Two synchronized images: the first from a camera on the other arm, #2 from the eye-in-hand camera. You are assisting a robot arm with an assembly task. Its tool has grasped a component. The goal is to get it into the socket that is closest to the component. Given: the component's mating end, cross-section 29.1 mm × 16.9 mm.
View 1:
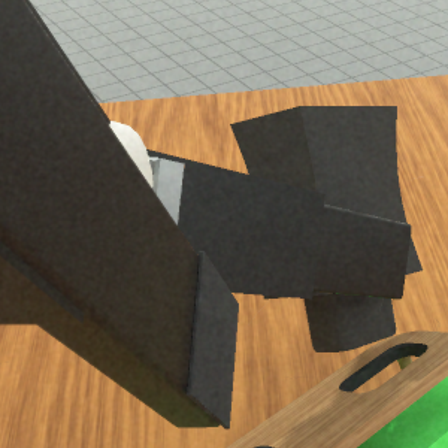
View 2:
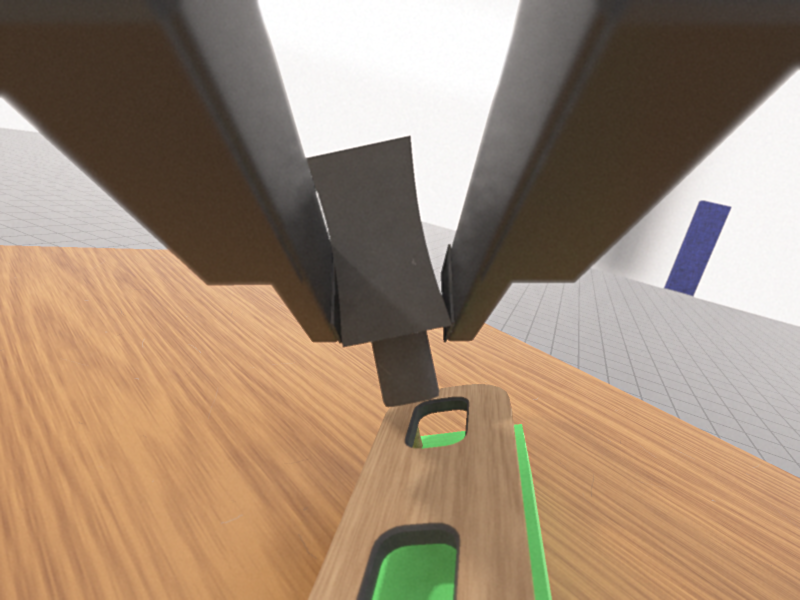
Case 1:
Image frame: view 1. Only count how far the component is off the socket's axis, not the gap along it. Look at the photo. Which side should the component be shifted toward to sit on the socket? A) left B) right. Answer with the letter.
B

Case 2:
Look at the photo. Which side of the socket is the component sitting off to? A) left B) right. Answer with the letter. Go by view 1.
A

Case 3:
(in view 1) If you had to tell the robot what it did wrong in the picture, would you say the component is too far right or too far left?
I'd say it's too far left.

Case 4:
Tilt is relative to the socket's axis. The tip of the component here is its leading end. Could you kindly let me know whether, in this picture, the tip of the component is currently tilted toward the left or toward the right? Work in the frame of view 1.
The tip is tilted toward the left.

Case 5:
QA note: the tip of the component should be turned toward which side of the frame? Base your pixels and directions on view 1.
Right

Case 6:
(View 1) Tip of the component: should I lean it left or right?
Right.

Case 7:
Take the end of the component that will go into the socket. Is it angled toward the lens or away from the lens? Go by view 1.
Toward the lens

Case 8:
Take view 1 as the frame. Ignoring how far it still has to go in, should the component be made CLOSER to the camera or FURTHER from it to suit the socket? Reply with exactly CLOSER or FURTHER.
CLOSER
